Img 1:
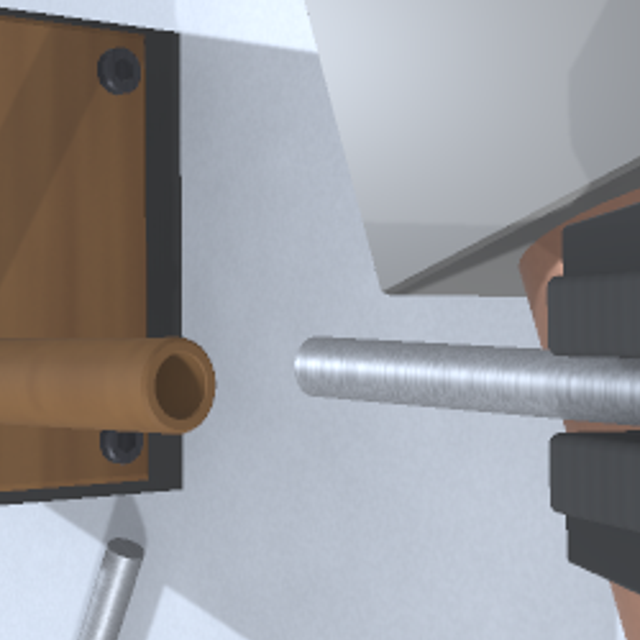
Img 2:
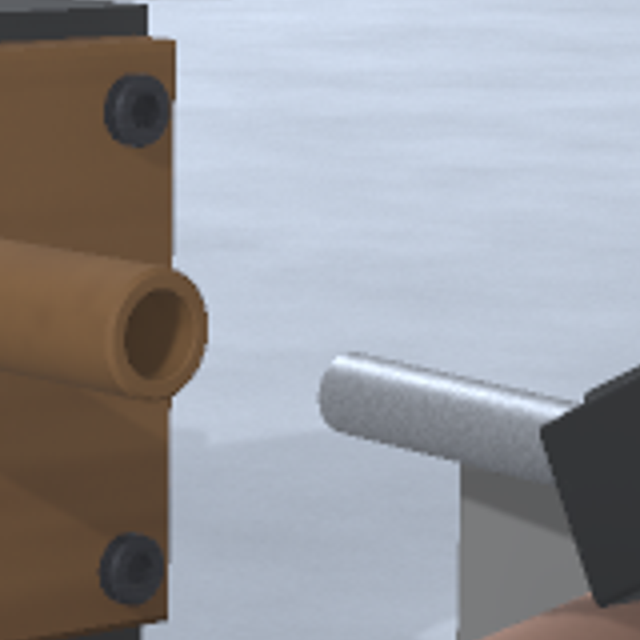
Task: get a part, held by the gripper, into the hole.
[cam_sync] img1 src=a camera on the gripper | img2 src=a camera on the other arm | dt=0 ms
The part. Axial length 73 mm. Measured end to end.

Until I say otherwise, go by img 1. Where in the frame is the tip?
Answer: [316, 366]

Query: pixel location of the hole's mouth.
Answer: [181, 385]

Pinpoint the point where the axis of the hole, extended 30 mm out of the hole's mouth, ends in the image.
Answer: [408, 391]

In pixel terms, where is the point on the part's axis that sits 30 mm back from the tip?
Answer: [587, 386]

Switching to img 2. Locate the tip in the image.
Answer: [350, 392]

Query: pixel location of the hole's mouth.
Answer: [161, 335]

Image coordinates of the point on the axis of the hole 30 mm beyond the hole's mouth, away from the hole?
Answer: [470, 394]

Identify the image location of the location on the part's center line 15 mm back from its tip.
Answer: [505, 429]

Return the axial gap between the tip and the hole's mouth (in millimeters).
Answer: 17 mm

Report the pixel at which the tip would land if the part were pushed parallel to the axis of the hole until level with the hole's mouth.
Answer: [182, 359]

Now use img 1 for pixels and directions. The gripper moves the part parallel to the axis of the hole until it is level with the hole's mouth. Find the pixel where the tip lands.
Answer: [196, 365]

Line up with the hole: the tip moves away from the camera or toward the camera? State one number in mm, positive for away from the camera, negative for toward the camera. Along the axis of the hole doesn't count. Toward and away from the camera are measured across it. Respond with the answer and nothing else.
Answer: -2

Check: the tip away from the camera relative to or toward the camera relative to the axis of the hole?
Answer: away

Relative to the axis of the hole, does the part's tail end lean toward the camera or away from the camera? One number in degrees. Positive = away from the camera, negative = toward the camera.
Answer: 1.1

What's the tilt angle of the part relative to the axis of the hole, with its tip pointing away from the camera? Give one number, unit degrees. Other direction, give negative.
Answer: -1.1

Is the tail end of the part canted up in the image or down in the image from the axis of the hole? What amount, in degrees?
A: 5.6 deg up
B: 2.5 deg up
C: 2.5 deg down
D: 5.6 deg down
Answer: C

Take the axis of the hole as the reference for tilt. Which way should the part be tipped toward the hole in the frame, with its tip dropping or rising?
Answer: dropping

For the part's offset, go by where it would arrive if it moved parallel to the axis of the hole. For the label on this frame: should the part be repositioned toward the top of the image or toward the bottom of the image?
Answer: Bottom

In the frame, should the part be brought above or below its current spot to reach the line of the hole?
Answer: Below

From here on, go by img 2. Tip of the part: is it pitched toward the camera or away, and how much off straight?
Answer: Away, 2.2°
